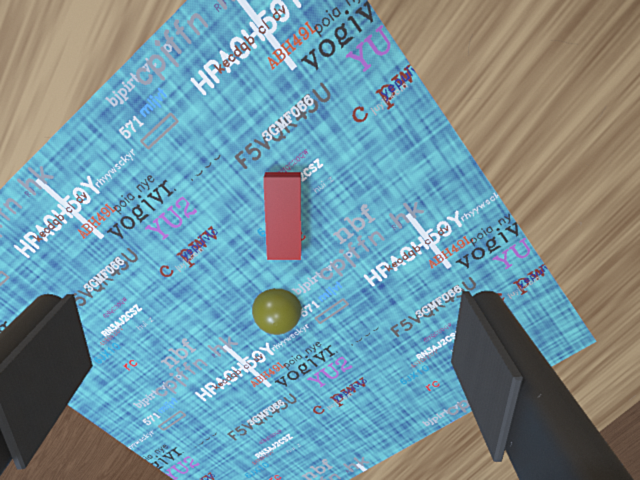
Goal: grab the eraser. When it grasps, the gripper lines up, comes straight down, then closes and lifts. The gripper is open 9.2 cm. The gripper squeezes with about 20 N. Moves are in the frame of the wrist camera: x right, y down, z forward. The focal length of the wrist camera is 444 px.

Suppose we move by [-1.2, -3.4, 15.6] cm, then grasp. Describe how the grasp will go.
It's held firmly, and lifts cleanly.

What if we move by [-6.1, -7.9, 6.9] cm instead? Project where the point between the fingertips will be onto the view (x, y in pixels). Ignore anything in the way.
[140, 99]
